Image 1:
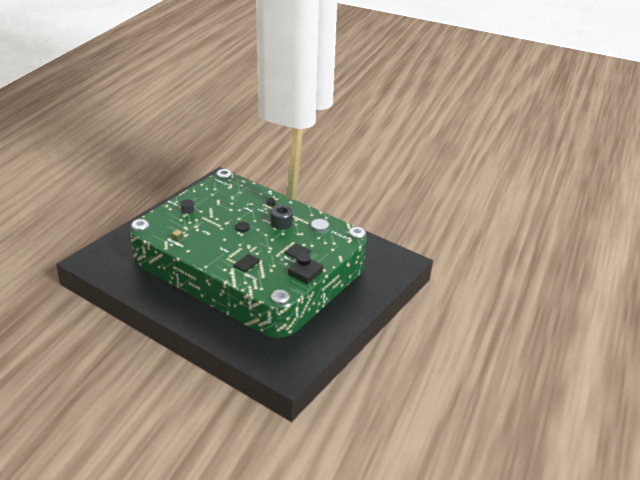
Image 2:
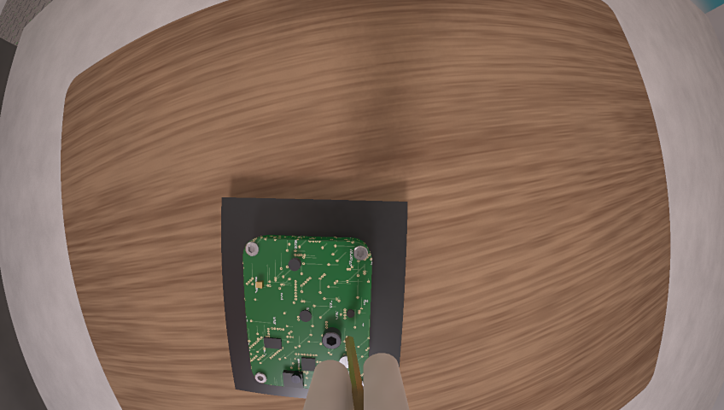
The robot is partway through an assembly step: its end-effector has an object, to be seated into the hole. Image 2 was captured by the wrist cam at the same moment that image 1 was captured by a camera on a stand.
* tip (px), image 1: [291, 197]
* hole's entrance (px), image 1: [281, 210]
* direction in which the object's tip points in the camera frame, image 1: [-0.10, 0.83, 0.54]
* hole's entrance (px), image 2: [331, 341]
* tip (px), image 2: [349, 339]
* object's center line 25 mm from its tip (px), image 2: [353, 367]
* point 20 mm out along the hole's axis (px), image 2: [328, 361]
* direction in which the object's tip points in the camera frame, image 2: [-0.11, 0.00, 0.99]
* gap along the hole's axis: 1 mm
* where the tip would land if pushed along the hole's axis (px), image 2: [349, 338]
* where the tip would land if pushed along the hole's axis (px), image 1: [291, 200]
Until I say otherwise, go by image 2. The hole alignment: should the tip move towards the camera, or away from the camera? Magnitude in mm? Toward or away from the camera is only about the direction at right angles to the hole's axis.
2 mm away
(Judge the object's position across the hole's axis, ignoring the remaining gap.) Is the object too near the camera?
Yes
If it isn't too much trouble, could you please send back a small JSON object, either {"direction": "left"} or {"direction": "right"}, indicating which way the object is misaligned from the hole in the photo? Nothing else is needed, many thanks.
{"direction": "right"}
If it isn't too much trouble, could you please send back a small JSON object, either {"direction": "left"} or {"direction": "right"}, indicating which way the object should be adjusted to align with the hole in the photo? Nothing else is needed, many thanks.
{"direction": "left"}
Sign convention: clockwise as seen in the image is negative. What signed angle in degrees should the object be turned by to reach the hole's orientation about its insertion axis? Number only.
-11.1
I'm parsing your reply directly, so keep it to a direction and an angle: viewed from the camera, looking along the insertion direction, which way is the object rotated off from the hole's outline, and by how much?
counterclockwise 11.1°
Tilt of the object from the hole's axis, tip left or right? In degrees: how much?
3.9 degrees left
